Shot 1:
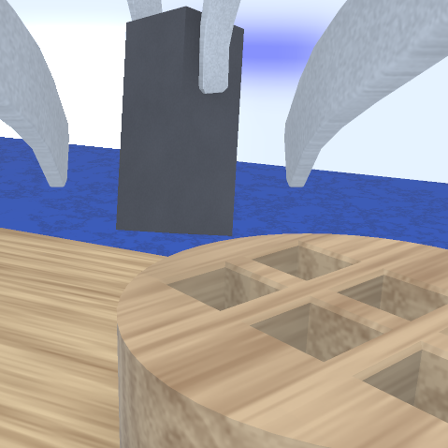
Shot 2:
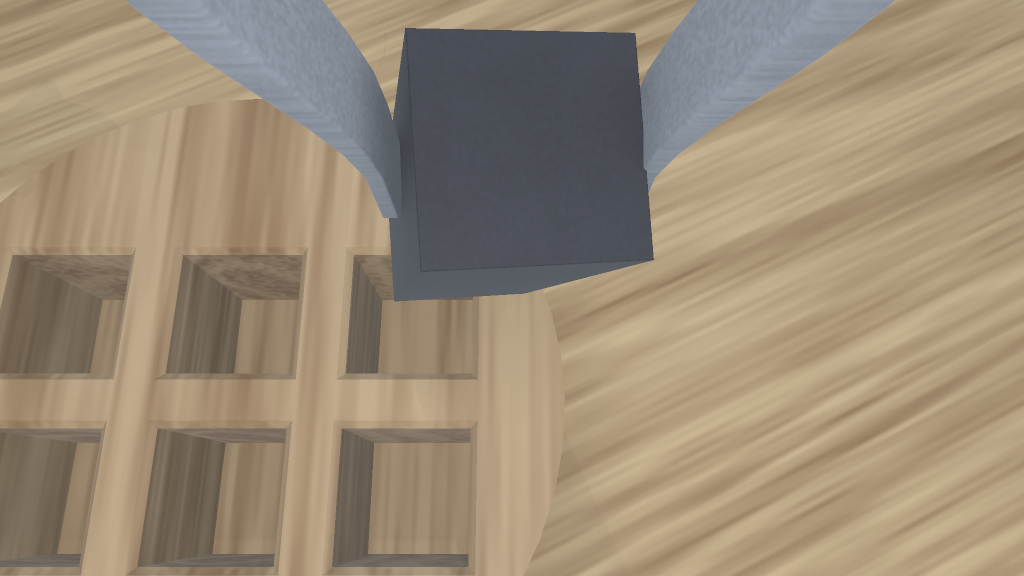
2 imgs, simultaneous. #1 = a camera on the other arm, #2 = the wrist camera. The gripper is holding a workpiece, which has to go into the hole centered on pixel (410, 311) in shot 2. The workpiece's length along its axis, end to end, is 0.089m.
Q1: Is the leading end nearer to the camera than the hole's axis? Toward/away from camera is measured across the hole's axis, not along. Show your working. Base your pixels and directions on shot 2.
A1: Shot 2: leading end at (456, 232), hole at (410, 311)
Shot 1: leading end at (174, 232), hole at (223, 283)
Let g be the gap along the axis, d the offset away from shot 2's camera, and s the offset to the right in shot 2
s ≈ 19.6 mm
In shot 2 it looks 13.5 mm out along the axis: 0.3 g + 0.94 d - 0.15 s = 13.5
In shot 1 it looks 21.3 mm out along the axis: 0.93 g - 0.34 d + 0.17 s = 21.3
Solving: g = 23.0 mm, d = 10.1 mm
Final answer: no

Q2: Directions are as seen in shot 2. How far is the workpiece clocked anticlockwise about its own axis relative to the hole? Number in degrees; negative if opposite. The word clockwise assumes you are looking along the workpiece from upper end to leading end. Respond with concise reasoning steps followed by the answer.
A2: Across its leading end, its midline runs from (451, 168) to (460, 297)
Matched to the hole, that would run from (457, 168) to (454, 297)
So it's rolled about 5° anticlockwise
Final answer: +5

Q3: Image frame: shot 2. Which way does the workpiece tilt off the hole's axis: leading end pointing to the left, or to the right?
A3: left

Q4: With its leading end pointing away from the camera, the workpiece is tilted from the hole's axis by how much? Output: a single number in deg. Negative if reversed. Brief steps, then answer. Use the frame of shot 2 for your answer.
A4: Leading end at (456, 232)
50 mm back along its center line: (487, 197)
If it were straight, that would be at (438, 142)
The difference has a component of 61.9 px nearer to the camera
At about 4.42 px/mm, that's 61.9 / 4.42 = 14.0 mm
Its upper end leans asin(14.0 / 50) = 16° that way, so its leading end points further from the camera
Final answer: +16

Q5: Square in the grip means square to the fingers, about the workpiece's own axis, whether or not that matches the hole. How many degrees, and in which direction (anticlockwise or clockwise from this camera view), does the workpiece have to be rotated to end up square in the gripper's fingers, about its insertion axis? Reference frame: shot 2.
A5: 4°, clockwise
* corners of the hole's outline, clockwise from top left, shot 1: (164, 281), (225, 263), (282, 286), (220, 308)
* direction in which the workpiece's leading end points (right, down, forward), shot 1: [-0.05, 1.00, 0.04]
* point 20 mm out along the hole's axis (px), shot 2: (400, 291)
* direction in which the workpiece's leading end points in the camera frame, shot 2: [-0.21, 0.07, 0.98]
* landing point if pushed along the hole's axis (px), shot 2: (461, 260)
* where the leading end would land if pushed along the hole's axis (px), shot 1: (173, 282)
